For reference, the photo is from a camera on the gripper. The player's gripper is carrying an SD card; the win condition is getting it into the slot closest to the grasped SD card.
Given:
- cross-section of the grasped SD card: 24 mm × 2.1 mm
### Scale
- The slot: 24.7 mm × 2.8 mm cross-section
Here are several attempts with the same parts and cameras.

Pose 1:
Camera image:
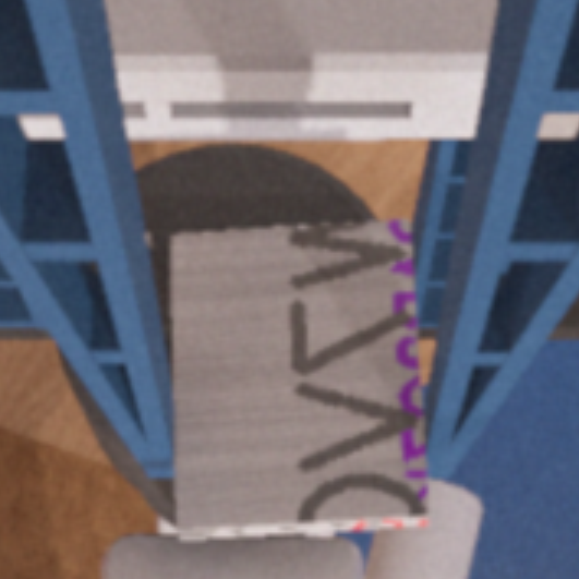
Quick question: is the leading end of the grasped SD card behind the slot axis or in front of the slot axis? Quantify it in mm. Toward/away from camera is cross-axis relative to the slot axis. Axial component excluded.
behind, 2.8 mm
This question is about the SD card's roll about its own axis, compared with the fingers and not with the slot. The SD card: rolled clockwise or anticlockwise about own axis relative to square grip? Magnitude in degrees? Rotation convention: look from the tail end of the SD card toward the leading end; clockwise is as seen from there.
anticlockwise, 3°
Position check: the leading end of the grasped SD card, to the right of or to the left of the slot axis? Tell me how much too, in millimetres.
0.0 mm
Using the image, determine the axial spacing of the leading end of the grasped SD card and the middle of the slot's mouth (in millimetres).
12.2 mm

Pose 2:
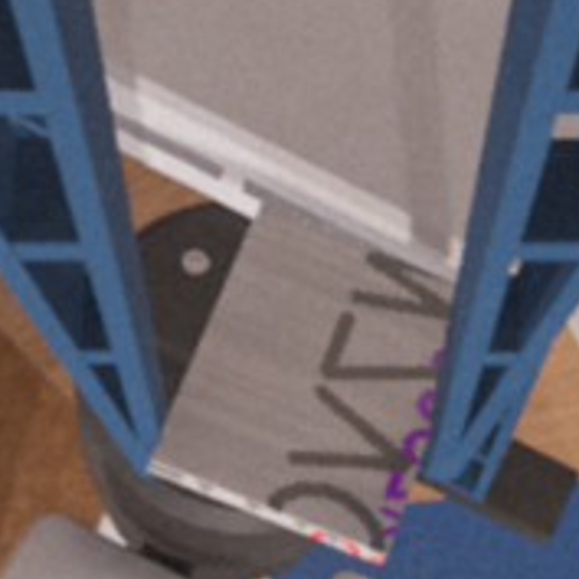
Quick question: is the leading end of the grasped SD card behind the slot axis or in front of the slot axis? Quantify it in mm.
in front, 3.3 mm
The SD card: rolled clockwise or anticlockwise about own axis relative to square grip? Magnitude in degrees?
clockwise, 12°
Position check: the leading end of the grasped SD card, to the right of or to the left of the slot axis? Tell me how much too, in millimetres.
right, 2.5 mm
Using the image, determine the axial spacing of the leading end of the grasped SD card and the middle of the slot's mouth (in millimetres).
2.3 mm

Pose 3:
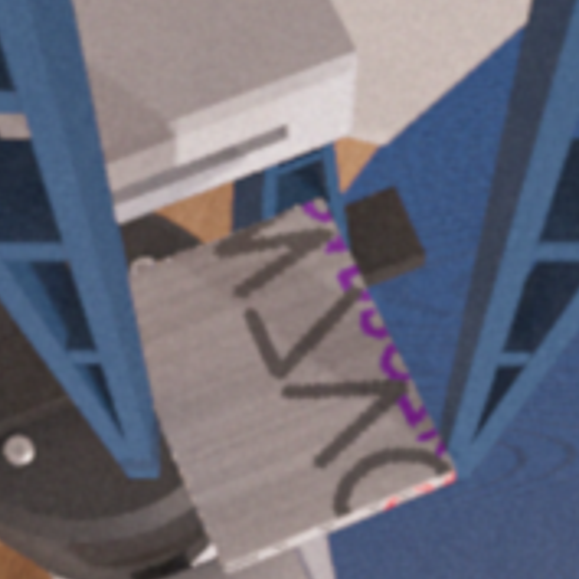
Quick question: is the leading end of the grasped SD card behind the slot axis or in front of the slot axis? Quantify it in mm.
behind, 0.1 mm
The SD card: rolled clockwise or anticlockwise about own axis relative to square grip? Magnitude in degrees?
0°
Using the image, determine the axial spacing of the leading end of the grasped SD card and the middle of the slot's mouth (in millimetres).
8.9 mm

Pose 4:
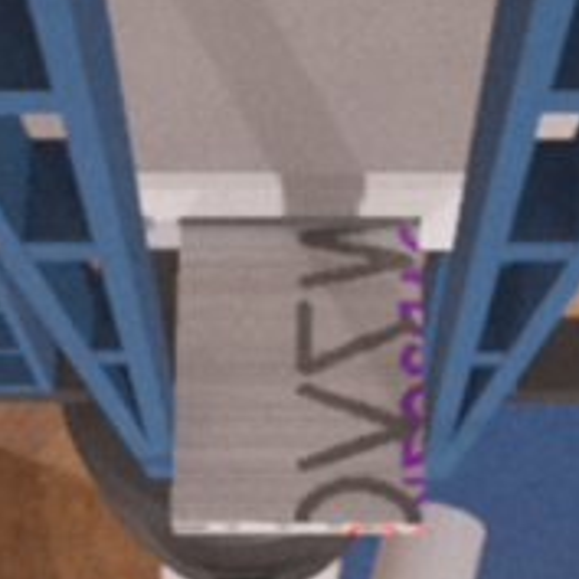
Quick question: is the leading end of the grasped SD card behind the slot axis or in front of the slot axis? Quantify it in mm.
0.0 mm
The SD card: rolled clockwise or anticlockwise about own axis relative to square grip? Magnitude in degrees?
0°
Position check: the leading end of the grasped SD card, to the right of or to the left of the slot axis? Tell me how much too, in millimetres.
0.0 mm
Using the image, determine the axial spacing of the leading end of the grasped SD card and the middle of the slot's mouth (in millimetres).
1.0 mm

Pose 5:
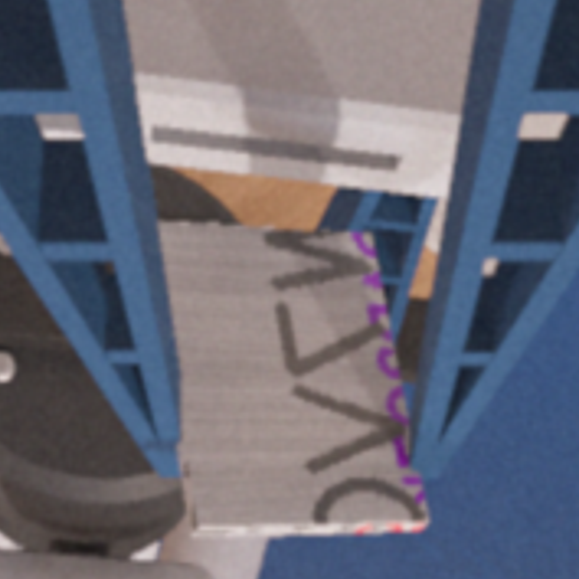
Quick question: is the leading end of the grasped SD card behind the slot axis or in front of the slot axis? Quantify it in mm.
behind, 6.5 mm
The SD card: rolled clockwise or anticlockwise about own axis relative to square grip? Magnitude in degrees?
clockwise, 22°
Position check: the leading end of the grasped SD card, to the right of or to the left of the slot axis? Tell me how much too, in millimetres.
left, 1.7 mm
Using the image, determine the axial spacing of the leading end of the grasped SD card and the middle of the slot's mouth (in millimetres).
5.0 mm
